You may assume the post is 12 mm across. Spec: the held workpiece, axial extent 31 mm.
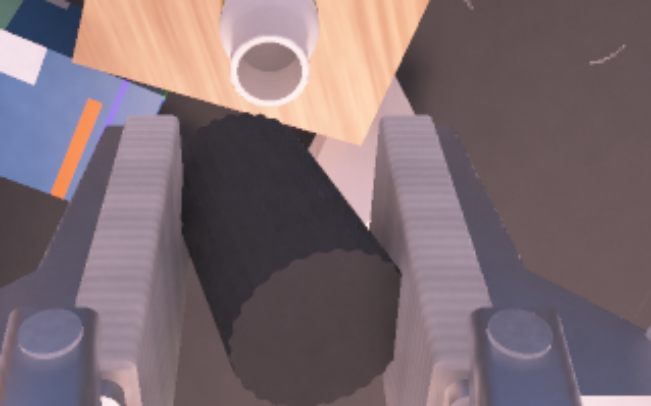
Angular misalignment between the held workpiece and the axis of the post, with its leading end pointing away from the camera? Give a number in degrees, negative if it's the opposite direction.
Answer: +7

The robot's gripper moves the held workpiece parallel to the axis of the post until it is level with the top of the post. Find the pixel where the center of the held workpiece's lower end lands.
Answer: (244, 72)

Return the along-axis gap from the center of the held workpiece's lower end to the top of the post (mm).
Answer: 29

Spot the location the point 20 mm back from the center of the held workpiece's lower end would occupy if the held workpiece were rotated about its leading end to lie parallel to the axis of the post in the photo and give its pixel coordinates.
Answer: (234, 291)

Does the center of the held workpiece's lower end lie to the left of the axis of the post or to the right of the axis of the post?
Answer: left

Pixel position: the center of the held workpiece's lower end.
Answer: (239, 180)

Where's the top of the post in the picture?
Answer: (269, 72)

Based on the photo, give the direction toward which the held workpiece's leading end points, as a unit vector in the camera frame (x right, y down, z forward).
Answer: [-0.28, -0.47, 0.84]

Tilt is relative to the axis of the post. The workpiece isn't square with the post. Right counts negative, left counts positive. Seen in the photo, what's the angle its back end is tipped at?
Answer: -16°

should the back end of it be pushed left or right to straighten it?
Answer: left

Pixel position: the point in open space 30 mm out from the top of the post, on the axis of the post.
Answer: (270, 186)
